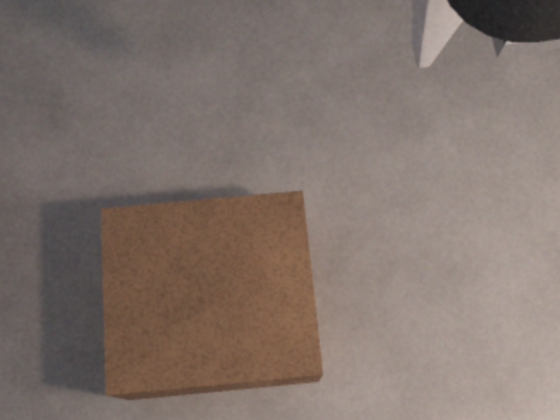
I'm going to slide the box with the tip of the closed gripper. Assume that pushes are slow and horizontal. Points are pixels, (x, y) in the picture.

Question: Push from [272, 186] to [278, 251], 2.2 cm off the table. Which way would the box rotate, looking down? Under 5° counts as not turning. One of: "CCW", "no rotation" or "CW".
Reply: CW
